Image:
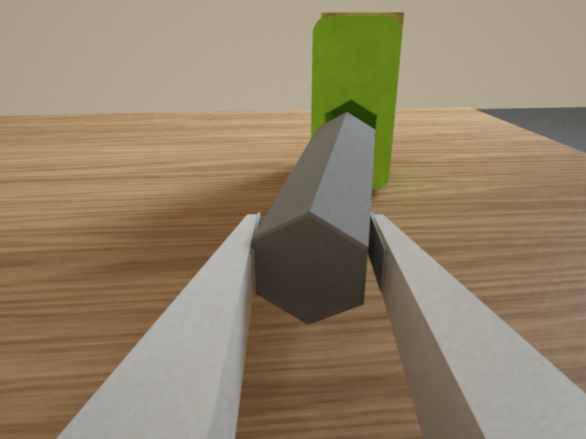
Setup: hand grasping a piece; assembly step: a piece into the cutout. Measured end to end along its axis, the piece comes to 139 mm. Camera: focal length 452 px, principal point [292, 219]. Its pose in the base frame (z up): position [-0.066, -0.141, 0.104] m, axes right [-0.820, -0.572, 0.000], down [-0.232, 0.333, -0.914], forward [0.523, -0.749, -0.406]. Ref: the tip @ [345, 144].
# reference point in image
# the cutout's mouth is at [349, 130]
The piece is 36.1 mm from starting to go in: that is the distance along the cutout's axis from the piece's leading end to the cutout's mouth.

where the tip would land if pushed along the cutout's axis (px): [349, 130]
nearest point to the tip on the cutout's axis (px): [345, 144]
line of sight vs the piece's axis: 15°
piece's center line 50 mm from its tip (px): [337, 172]
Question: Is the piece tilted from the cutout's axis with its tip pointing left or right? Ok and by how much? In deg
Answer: 0°
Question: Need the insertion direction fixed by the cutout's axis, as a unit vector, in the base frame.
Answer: [0.42, -0.91, 0.00]
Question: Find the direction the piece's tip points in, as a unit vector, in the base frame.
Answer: [0.42, -0.91, 0.00]
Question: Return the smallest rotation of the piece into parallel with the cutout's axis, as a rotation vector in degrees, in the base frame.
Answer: [0, 0, 0]
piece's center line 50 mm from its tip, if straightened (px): [337, 172]
